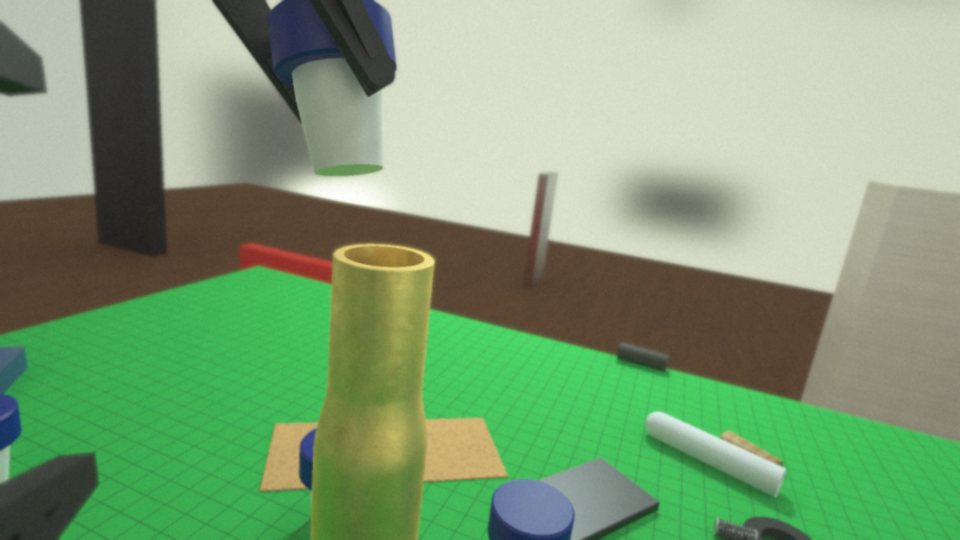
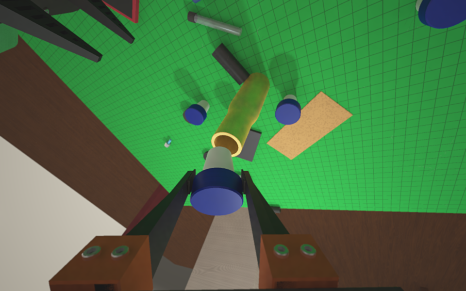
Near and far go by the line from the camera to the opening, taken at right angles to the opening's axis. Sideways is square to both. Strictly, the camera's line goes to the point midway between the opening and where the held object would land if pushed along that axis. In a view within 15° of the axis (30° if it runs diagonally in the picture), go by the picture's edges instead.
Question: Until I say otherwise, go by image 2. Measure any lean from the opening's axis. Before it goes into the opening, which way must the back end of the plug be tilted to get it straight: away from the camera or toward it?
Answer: The back end must be tilted 7.7° away from the camera.
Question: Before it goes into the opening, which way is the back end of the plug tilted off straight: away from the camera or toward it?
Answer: The back end is tilted 7.7° toward the camera.
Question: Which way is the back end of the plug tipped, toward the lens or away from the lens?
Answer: Toward the lens
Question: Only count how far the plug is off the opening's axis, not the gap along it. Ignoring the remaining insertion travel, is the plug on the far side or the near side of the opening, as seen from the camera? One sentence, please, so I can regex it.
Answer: It is on the near side.
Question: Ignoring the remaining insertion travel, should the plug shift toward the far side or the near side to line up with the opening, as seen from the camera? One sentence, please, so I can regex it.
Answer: It should shift toward the far side.
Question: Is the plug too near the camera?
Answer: Yes
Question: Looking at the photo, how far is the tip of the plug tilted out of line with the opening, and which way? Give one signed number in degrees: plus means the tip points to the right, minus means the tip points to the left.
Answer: -16.9°
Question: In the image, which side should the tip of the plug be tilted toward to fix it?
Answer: Right
